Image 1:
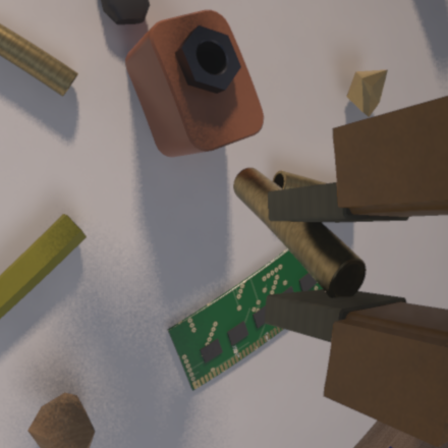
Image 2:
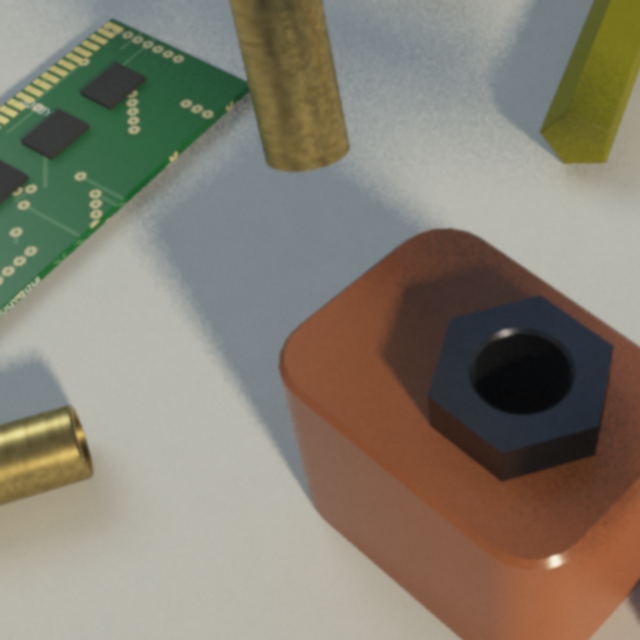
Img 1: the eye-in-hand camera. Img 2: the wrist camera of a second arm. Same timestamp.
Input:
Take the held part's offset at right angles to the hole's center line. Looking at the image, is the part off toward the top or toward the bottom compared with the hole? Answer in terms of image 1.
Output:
It's off toward the bottom of the image.
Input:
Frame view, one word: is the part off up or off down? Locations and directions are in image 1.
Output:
down
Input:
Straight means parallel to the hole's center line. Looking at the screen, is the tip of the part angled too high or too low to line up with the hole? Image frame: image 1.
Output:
Too high
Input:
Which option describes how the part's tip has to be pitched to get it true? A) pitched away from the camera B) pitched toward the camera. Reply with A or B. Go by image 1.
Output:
B
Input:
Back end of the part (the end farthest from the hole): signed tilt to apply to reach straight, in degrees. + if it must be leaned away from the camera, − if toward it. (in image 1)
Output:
10.4°
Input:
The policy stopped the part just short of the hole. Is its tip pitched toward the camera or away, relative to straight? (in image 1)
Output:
Its tip is pitched away from the camera.
